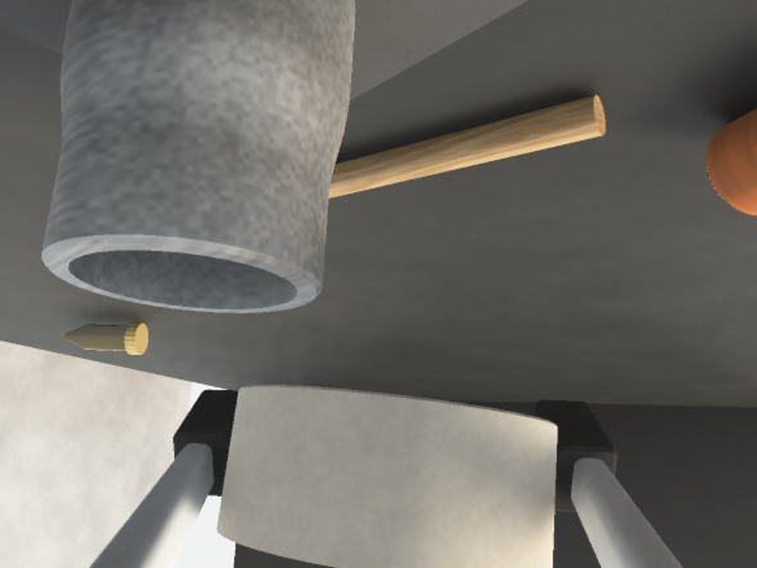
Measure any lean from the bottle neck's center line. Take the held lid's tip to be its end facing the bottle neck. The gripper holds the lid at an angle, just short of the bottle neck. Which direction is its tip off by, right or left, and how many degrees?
Right, 3.5 degrees
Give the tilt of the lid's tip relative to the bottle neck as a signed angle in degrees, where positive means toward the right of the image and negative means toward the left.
+3.5°
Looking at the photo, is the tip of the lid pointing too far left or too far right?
It's pointing too far right.
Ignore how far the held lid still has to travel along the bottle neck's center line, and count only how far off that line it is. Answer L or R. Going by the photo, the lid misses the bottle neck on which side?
R
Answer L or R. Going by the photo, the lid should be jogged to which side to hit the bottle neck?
L
